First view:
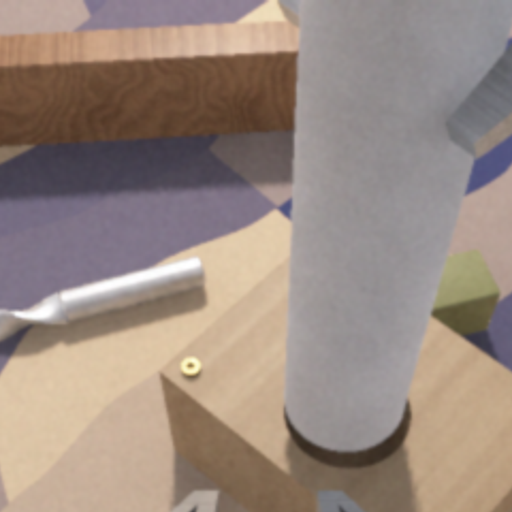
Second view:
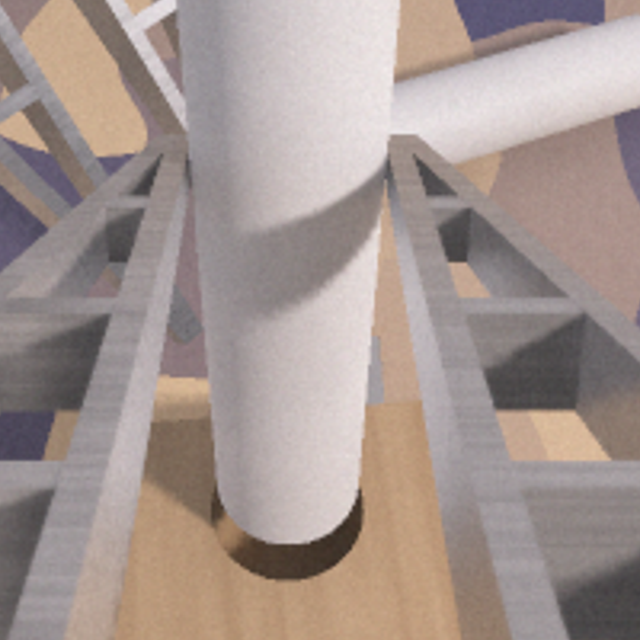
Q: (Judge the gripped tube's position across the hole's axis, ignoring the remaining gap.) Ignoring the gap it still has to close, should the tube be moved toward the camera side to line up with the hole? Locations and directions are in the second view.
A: Yes

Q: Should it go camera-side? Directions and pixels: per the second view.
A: Yes.

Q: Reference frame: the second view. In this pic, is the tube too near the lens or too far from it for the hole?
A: Too far
